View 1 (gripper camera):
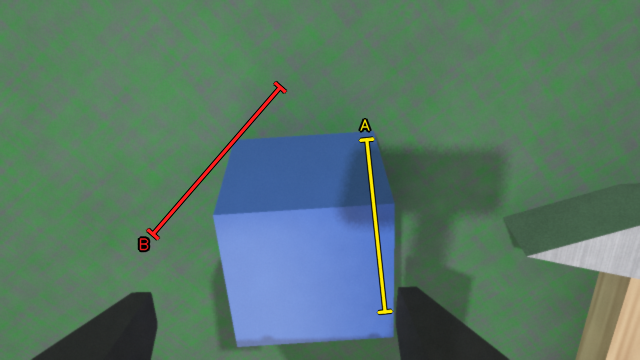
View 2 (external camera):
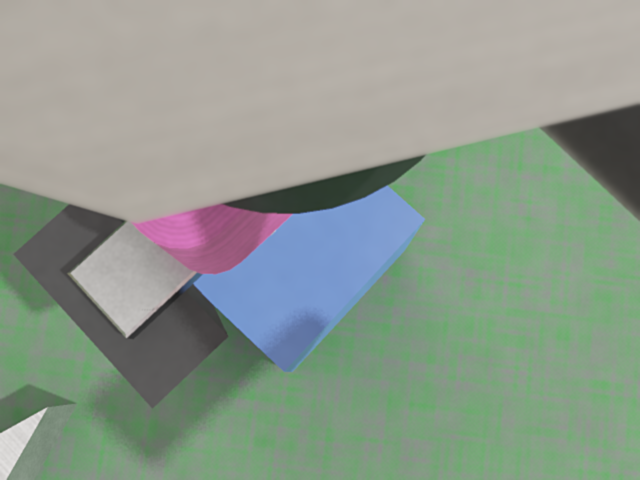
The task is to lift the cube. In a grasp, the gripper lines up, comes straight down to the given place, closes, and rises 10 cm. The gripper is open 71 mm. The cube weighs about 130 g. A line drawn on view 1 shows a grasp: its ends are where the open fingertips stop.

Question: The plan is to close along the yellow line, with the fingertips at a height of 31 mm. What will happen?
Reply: It's held firmly, and lifts cleanly.
